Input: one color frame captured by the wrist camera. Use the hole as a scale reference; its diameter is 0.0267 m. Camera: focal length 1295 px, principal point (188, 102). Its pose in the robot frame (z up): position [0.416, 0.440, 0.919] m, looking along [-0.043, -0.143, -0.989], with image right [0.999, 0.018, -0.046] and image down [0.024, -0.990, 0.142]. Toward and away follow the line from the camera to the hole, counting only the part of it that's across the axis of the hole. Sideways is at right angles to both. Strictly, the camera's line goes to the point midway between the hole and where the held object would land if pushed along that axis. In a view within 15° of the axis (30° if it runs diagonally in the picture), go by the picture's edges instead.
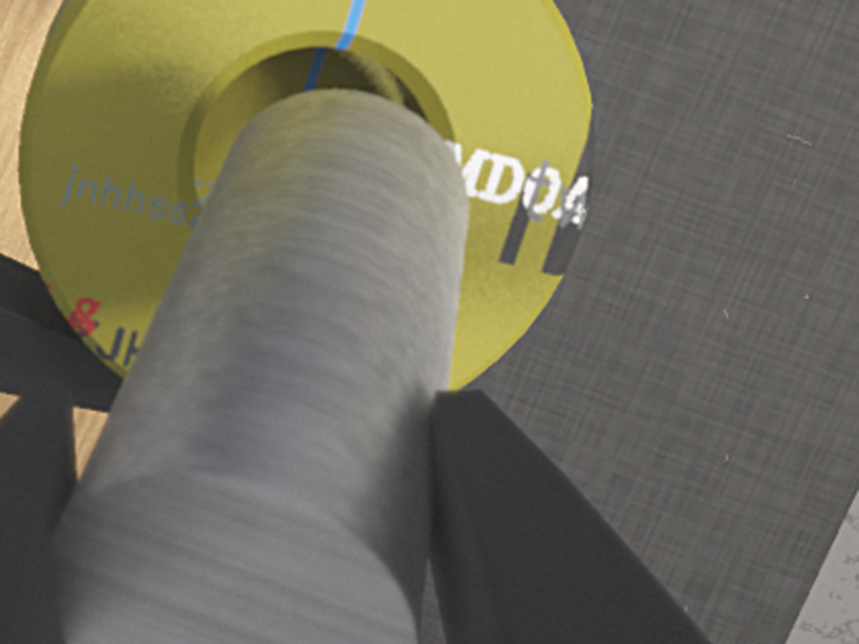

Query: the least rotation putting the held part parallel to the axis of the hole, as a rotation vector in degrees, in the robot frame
[-16, 17, 3]

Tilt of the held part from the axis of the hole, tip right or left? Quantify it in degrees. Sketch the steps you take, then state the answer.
Tip at (342, 200)
50 mm back along its center line: (240, 564)
If it were straight, that would be at (472, 412)
The difference has a component of 284.7 px left
At about 14.54 px/mm, that's 284.7 / 14.54 = 19.6 mm
Its back end leans asin(19.6 / 50) = 23° that way, so its tip points right
Answer: right, 23°

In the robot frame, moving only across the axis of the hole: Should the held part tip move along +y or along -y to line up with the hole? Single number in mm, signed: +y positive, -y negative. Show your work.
Move right ≈ -0.6 mm, along [0.84, 0.53, -0.05]
Move farther from the camera ≈ -2.2 mm, along [0.53, -0.84, -0.11]
y: -0.6 × 0.53 + -2.2 × -0.84 = 1.5 mm
Answer: 1.5

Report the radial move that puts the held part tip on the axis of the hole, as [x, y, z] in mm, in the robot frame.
[-1.7, 1.5, 0.3]

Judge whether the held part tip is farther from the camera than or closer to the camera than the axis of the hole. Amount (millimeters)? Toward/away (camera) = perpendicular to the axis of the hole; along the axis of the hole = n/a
farther, 2.2 mm

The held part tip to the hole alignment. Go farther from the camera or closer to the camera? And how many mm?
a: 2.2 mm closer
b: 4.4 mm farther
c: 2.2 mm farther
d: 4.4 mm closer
a

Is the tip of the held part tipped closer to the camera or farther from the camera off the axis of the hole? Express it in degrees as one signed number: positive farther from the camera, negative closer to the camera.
-4

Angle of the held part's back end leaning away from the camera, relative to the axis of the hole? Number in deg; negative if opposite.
4

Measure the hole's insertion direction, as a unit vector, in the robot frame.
[-0.10, 0.06, -0.99]

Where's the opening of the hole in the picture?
(317, 170)

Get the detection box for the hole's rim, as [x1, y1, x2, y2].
[195, 50, 438, 286]

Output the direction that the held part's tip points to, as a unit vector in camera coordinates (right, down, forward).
[0.25, -0.45, 0.86]

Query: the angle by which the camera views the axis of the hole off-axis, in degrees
17°

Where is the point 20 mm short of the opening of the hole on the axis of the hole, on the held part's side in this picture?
(350, 225)

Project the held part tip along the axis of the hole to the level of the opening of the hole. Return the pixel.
(332, 183)

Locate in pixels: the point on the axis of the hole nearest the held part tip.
(327, 186)
